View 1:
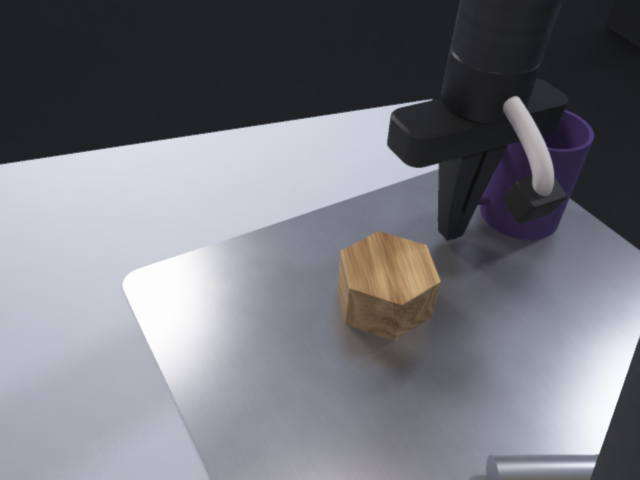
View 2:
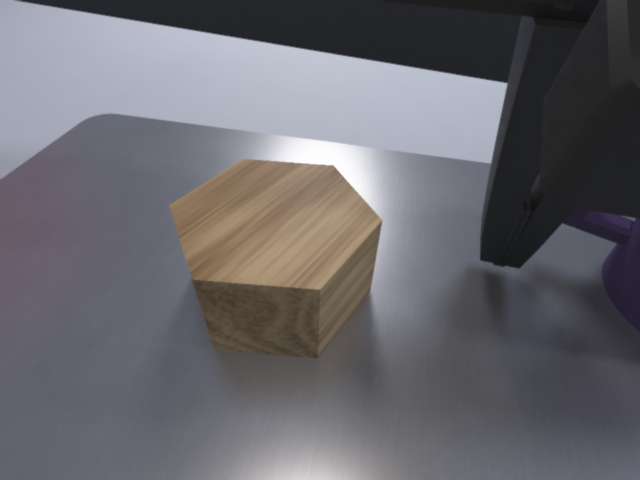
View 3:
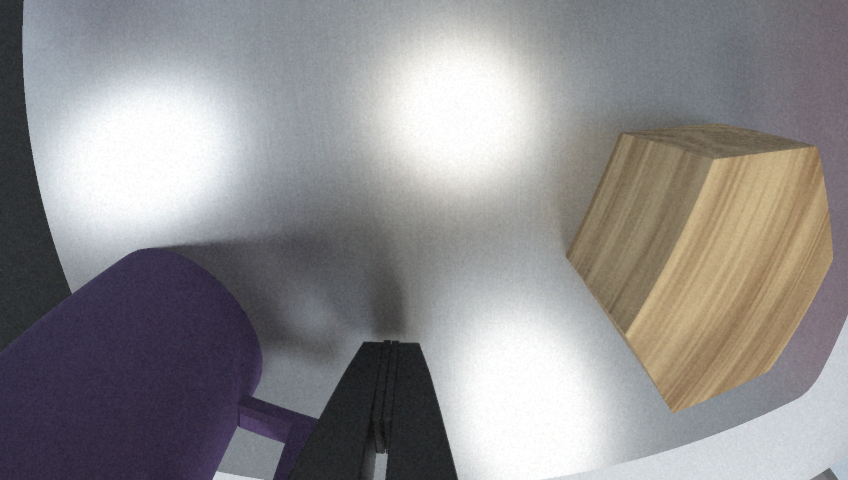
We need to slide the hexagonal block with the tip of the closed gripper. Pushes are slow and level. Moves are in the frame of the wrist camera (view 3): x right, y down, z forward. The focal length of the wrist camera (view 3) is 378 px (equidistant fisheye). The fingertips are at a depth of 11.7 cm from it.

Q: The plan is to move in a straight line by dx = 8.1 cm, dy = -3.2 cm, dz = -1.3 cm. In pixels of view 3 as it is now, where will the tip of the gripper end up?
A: (649, 259)

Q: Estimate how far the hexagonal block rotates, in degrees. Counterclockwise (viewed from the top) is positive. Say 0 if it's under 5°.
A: 0
